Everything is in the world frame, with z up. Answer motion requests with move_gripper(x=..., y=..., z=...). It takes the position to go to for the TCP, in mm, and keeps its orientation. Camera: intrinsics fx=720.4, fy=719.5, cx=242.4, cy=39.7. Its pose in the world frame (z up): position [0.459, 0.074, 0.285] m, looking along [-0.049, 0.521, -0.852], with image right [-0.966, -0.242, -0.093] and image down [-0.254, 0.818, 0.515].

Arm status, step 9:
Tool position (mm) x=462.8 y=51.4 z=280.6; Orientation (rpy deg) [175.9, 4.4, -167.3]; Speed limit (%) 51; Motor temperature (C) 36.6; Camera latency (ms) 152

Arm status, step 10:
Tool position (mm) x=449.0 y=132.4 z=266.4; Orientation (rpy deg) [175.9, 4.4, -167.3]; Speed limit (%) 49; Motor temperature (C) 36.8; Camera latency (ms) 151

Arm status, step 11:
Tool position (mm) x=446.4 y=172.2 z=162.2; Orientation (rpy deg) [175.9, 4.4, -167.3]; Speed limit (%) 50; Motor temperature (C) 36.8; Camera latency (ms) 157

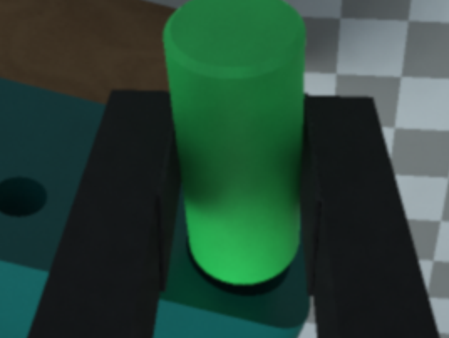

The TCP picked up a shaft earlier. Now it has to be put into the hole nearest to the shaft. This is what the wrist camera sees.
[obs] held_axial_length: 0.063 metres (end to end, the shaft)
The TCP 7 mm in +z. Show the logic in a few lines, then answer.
Now at x=446.4 y=172.2 z=162.2
Move by x=0.0 y=0.0 z=7.0
x: 446.4 + 0.0 = 446.4
y: 172.2 + 0.0 = 172.2
z: 162.2 + 7.0 = 169.2
Answer: move_gripper(x=446.4, y=172.2, z=169.2)
